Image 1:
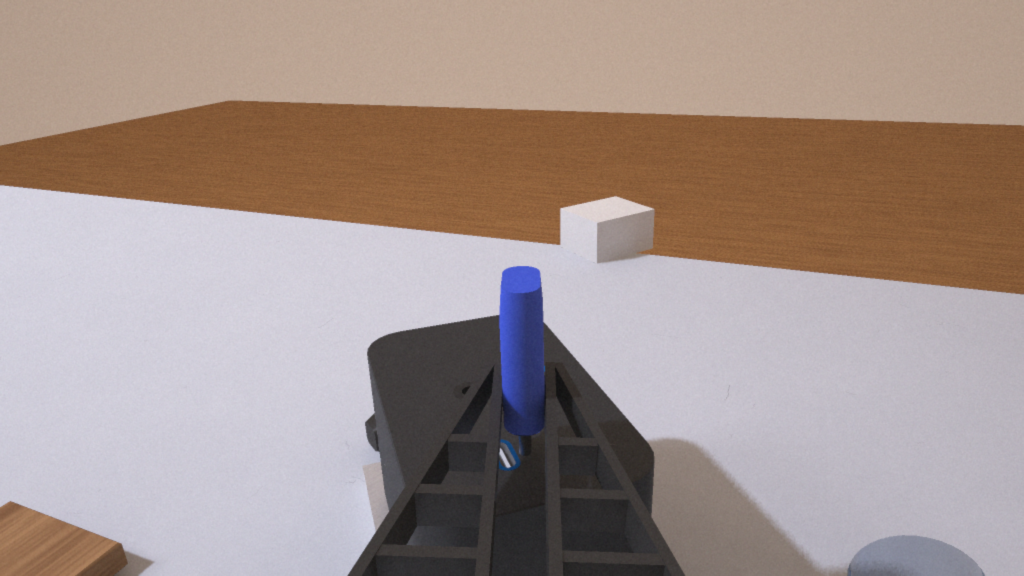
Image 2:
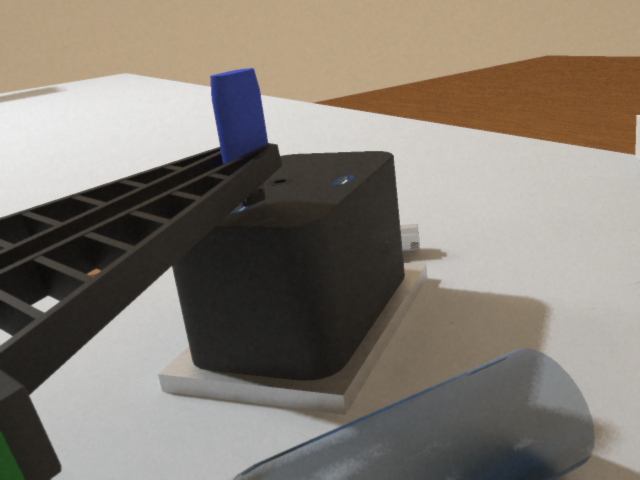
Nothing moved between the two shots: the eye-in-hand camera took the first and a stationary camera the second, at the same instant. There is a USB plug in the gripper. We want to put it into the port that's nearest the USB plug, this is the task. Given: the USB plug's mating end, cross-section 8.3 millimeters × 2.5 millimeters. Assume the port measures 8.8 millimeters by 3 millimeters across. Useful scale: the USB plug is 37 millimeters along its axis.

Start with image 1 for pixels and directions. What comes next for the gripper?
Roll the USB plug 20° counterclockwise, as seen from its top. Shift the USB plug 5 mm left and 1 mm toward the camera. Then guide it straight in.
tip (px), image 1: (525, 444)
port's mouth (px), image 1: (503, 454)
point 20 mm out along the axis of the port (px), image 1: (500, 370)
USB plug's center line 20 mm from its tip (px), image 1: (523, 360)
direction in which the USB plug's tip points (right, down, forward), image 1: [0.03, 0.92, 0.39]
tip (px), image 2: (254, 202)
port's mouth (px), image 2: (241, 207)
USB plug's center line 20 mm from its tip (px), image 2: (242, 135)
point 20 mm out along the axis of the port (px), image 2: (229, 140)
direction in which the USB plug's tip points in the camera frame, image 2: [0.13, 0.93, 0.34]
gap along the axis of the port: 1 mm
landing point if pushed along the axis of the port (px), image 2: (255, 207)
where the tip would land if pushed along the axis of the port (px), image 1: (525, 450)
